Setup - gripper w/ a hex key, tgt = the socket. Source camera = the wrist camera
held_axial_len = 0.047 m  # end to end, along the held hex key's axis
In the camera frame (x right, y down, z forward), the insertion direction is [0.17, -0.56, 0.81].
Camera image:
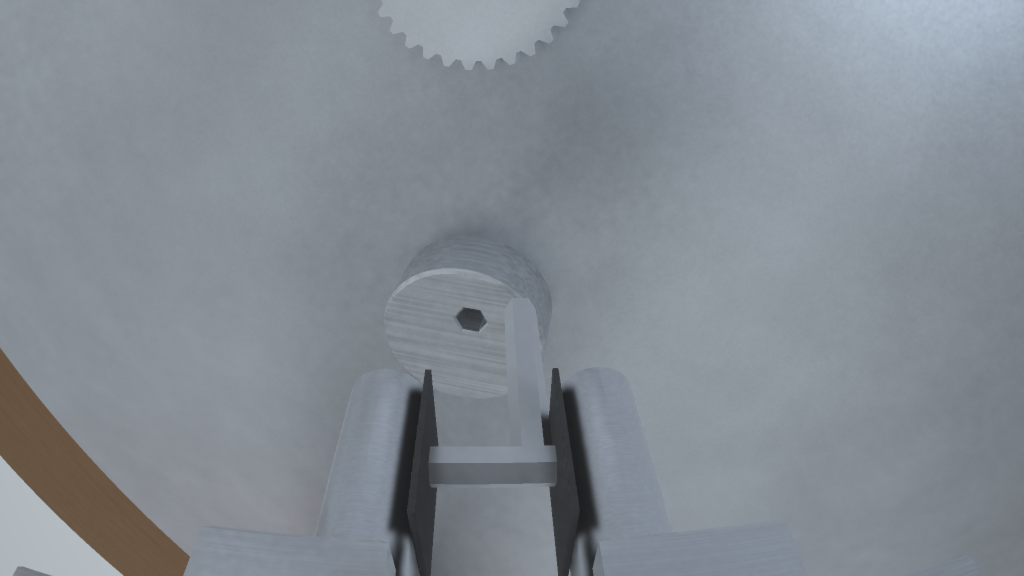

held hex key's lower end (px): (519, 308)
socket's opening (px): (470, 321)
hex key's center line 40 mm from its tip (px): (531, 449)
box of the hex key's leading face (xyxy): [505, 296, 534, 319]
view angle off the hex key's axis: 33 degrees
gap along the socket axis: 7.1 mm
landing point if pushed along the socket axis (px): (524, 289)
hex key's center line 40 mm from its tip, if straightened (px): (481, 457)
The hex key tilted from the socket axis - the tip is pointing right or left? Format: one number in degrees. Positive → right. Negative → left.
-10
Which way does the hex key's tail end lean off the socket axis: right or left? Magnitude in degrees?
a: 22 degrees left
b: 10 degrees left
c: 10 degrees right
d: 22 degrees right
c
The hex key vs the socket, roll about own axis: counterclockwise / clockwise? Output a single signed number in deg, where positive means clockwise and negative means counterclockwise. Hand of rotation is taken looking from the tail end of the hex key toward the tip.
-5
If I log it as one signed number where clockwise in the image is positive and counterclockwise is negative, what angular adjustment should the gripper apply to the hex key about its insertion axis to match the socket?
5°
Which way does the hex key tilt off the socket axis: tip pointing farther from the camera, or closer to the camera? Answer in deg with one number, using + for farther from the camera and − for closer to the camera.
6
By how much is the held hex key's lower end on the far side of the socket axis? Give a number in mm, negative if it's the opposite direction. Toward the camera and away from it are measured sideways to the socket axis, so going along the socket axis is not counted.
-13.1
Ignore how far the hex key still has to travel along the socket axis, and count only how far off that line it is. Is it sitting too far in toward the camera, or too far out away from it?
Too far in toward the camera
